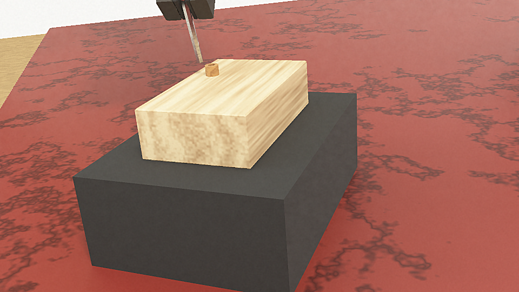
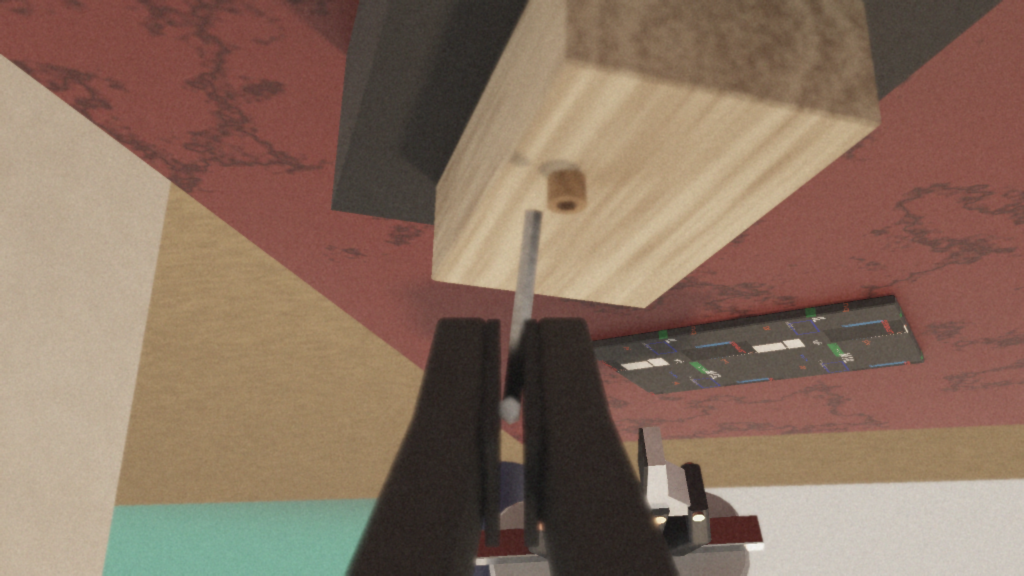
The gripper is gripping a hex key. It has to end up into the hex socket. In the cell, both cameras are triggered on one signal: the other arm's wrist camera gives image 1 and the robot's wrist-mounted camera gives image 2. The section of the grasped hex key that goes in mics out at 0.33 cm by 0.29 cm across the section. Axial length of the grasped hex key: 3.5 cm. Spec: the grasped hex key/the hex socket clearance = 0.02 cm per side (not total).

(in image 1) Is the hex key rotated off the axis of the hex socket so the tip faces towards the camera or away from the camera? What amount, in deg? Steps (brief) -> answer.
If it were straight, the hex key would be seen about 76° from end-on
It's seen about 67° from end-on
Its rear end leans 76 - 67 = 9° towards the camera, so its tip points away from the camera
So: away, 9 deg
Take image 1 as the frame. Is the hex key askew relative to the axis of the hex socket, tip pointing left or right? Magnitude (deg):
right, 7 deg
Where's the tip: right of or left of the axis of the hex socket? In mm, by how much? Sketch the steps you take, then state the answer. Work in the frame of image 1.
Tip at (200, 61), hex socket at (211, 64)
Gap along the axis ≈ 1.6 mm
Pushed straight in, it lands at (200, 65)
Its miss has a component of 10.6 px left
Scale that way ≈ 2.07 px/mm
Offset = 10.6 / 2.07 = 5.1 mm
So: left, 5.1 mm
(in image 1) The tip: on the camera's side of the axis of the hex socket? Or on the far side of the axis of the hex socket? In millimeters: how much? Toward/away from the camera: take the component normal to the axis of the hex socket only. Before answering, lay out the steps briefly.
Image 1: tip at (200, 61), hex socket at (211, 64)
Image 2: tip at (534, 211), hex socket at (566, 205)
Let g be the gap along the axis, d the offset away from image 1's camera, and s the offset to the right in image 1
s ≈ -5.1 mm
In image 1 it looks 2.0 mm out along the axis: 0.97 g + 0.24 d = 2.0
In image 2 it looks 0.9 mm out along the axis: 0.89 g - 0.45 d - 0.05 s = 0.9
Solving: g = 1.6 mm, d = 1.8 mm
So: far side, 1.8 mm
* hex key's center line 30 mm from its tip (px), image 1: (184, 2)
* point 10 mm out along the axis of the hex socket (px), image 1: (209, 44)
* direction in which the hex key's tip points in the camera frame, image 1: [0.18, 0.82, 0.54]
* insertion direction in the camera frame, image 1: [0.07, 0.92, 0.38]
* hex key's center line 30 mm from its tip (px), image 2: (512, 395)
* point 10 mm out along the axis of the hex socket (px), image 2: (566, 261)
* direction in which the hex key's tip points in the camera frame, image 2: [0.12, -0.98, 0.18]
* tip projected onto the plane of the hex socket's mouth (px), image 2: (534, 202)
